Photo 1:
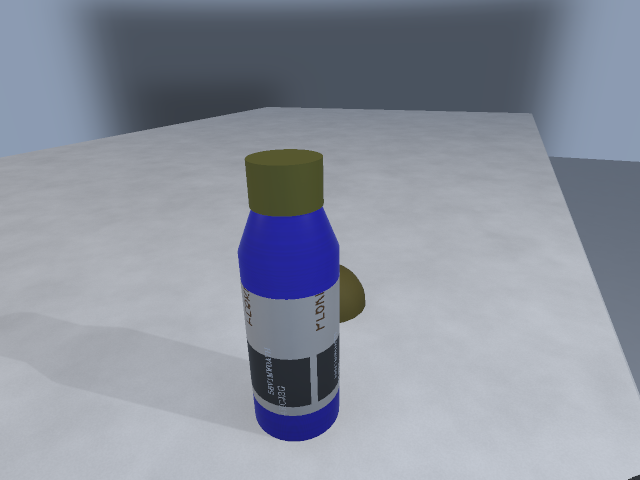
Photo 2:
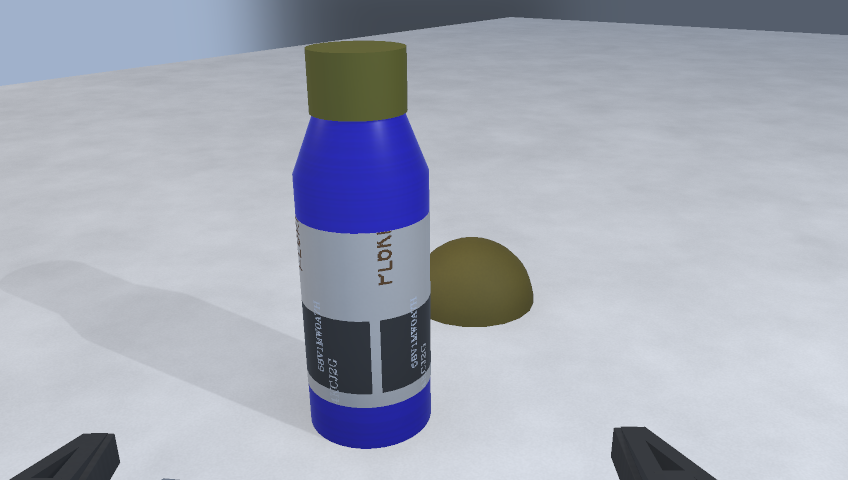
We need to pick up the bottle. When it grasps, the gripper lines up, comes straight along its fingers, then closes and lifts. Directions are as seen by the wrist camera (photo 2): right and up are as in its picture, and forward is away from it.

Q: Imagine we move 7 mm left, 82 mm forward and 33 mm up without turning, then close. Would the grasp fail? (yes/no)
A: yes

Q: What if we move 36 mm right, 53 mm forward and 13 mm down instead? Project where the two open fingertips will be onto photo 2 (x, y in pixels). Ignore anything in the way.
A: [358, 439] and [703, 435]

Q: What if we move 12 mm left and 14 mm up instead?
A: [49, 363] and [543, 358]

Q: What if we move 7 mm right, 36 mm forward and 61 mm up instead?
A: [219, 119] and [600, 114]

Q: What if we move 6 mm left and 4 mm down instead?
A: [81, 473] and [574, 467]
